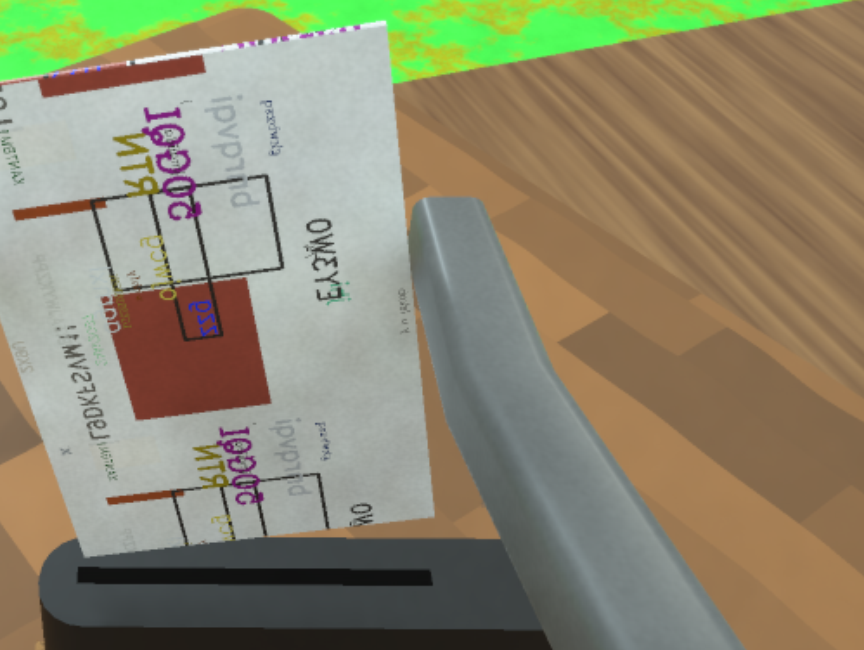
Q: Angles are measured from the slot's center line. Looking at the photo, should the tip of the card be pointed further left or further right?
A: It should be pointed further left.
